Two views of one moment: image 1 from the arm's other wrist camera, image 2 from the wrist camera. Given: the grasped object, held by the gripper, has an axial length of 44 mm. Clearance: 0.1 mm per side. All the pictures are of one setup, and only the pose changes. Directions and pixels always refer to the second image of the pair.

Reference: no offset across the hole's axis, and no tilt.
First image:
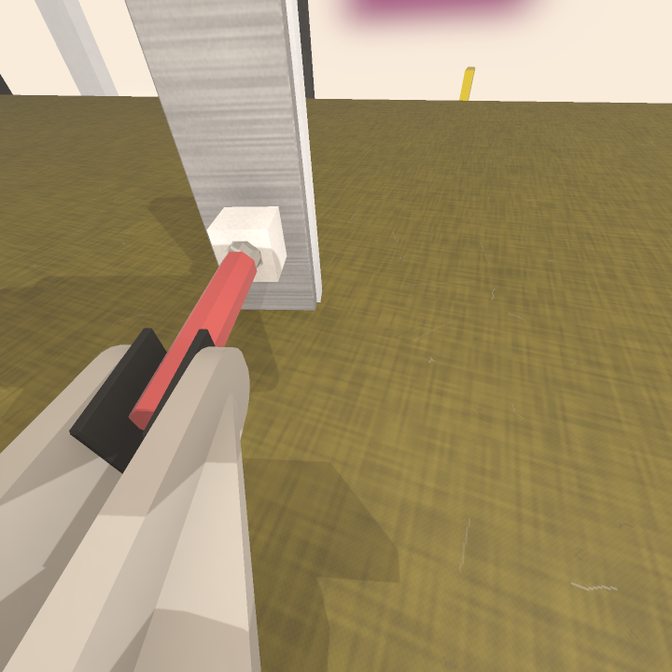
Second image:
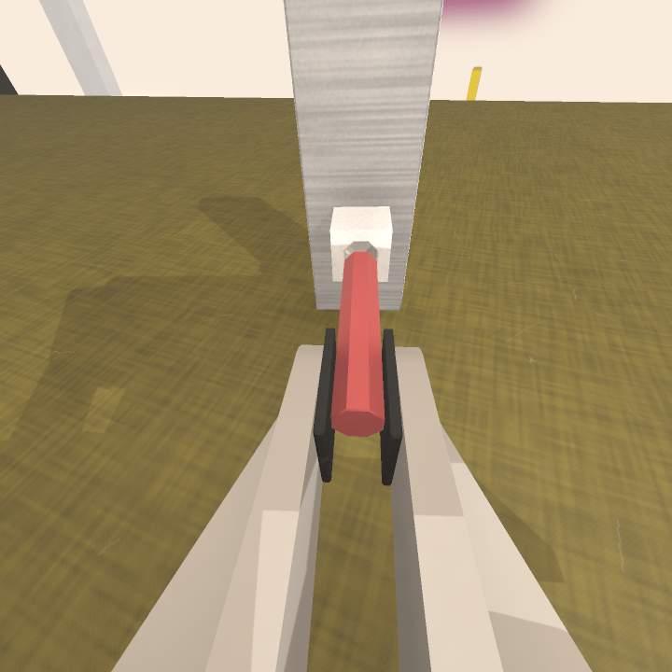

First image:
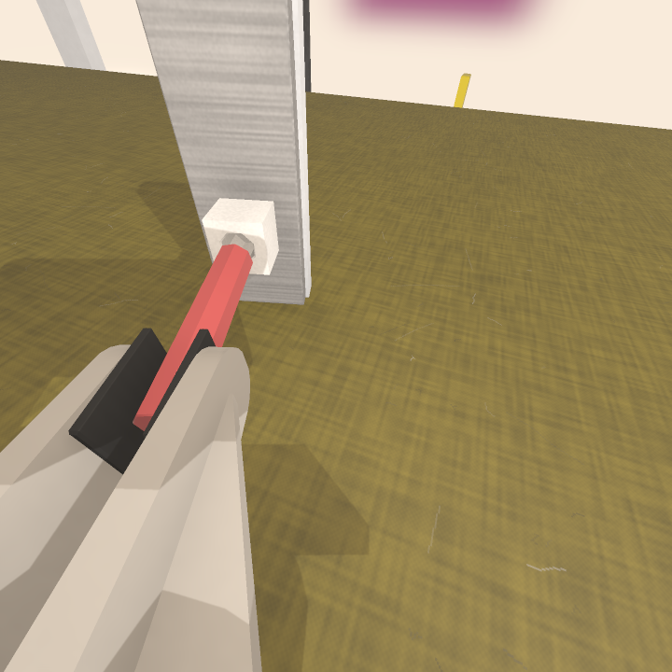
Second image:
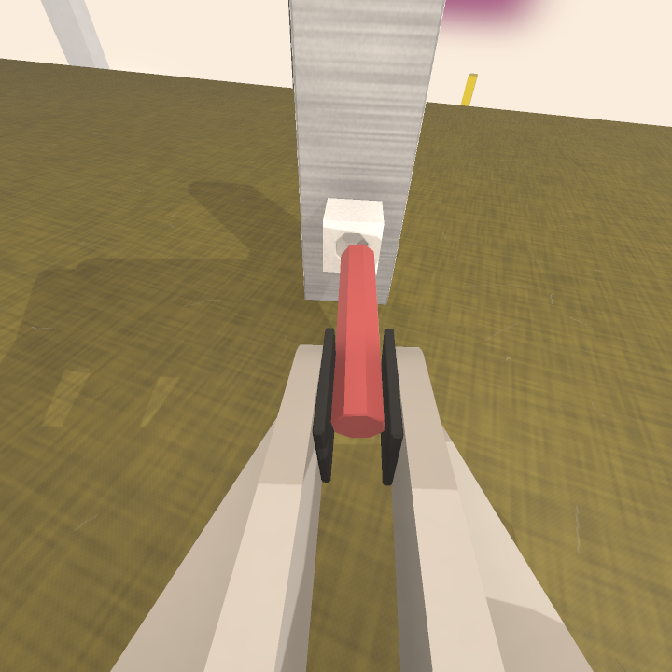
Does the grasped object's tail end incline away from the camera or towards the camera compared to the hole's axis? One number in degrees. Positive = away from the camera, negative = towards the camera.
3.5
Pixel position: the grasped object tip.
x=358, y=258
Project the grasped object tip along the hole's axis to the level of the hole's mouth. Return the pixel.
x=358, y=244
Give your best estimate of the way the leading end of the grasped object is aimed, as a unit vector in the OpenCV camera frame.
[0.05, -0.75, 0.66]

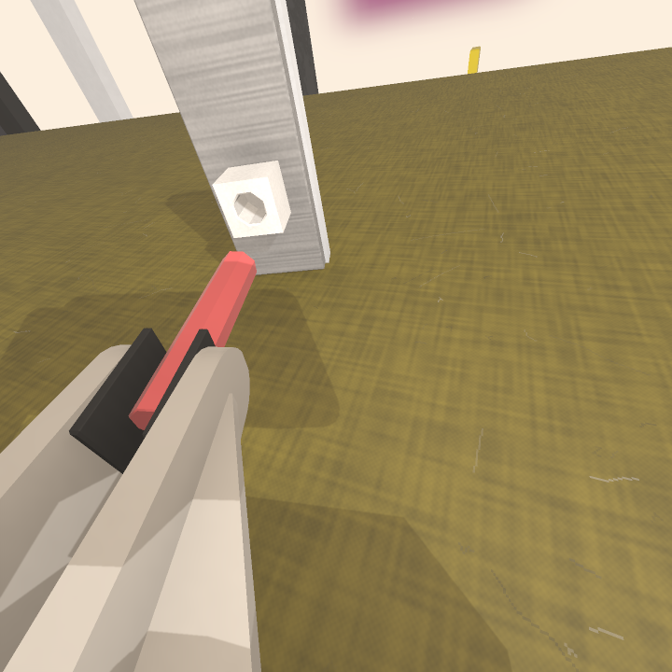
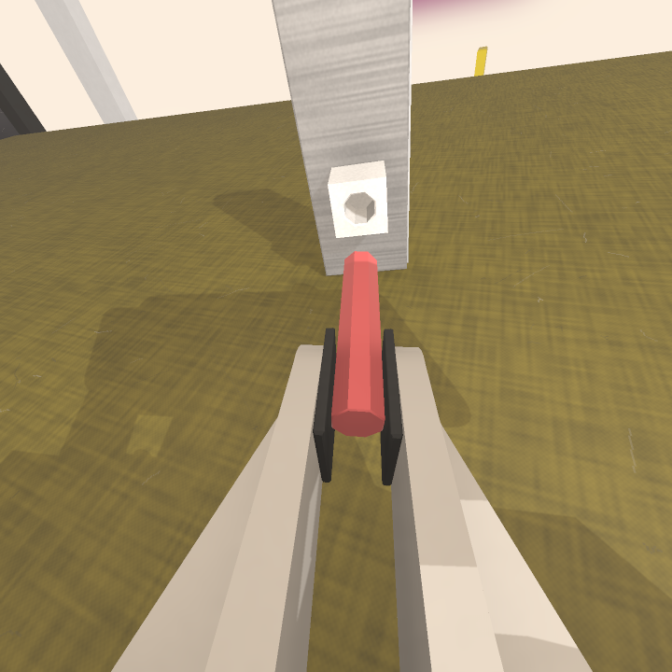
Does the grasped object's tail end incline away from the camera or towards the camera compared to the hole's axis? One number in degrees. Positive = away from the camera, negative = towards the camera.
0.0
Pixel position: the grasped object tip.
x=360, y=265
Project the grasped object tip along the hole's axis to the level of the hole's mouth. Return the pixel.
x=360, y=232
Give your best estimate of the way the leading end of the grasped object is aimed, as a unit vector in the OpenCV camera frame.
[0.07, -0.71, 0.70]

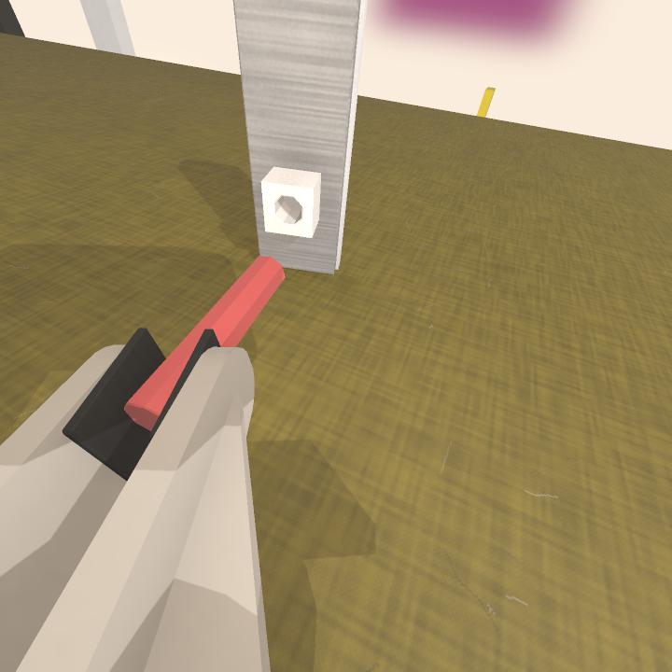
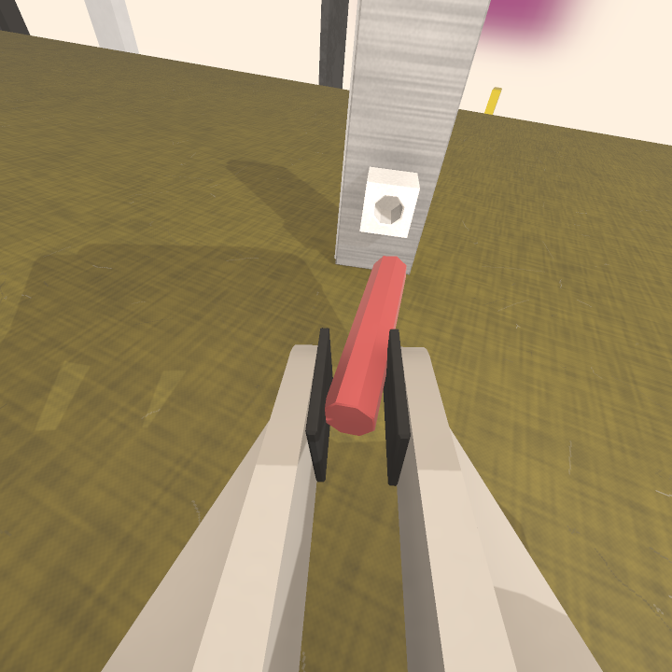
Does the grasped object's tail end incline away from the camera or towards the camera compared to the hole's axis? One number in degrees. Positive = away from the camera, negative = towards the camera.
-1.8
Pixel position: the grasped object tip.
x=390, y=270
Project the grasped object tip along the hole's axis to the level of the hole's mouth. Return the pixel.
x=390, y=223
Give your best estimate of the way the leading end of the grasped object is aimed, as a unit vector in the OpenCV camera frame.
[0.26, -0.67, 0.70]

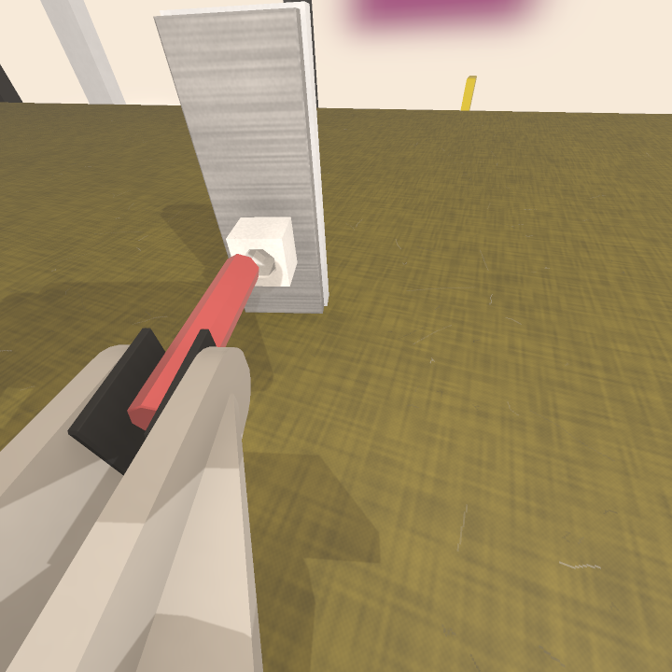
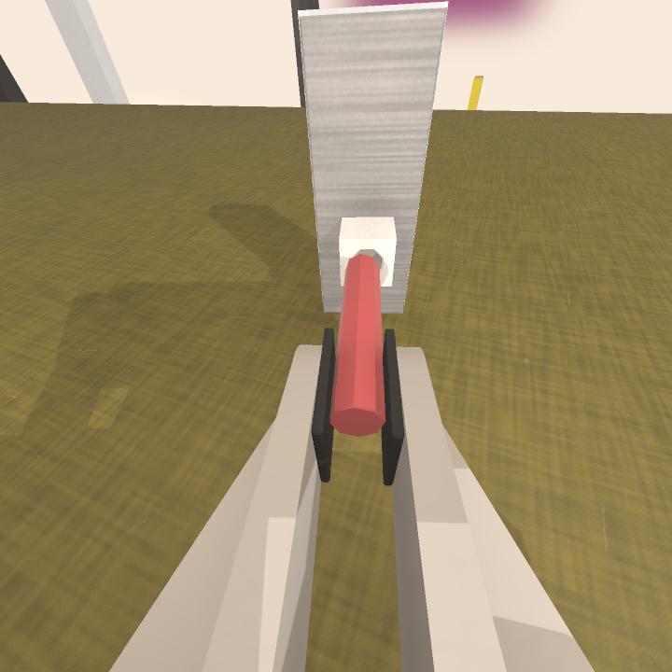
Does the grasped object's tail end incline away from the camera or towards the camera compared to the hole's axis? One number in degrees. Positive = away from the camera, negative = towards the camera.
-0.9
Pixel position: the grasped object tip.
x=362, y=268
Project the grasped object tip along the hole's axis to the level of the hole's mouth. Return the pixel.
x=362, y=251
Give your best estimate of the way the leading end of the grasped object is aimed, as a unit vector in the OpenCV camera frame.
[0.08, -0.68, 0.72]
